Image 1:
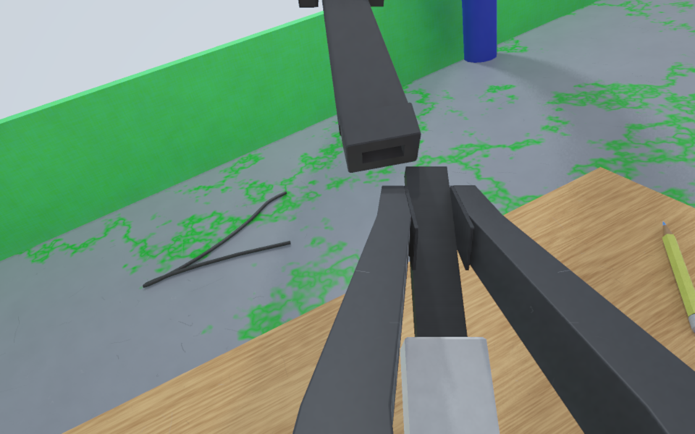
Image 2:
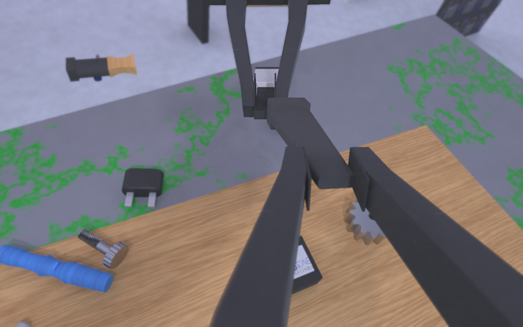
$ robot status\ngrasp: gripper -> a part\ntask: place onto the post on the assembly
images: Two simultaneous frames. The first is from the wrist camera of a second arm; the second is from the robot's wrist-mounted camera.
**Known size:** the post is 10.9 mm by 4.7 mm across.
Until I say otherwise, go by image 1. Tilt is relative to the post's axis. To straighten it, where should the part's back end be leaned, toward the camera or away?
It should be leaned away from the camera.
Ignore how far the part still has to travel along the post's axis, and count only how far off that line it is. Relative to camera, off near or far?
Near
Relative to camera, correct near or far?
Far
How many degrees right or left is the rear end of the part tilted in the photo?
10° left.
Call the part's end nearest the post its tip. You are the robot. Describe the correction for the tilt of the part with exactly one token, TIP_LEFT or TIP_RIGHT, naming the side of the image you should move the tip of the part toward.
TIP_LEFT
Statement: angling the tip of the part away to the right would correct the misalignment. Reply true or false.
false
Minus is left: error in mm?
-10.7 mm
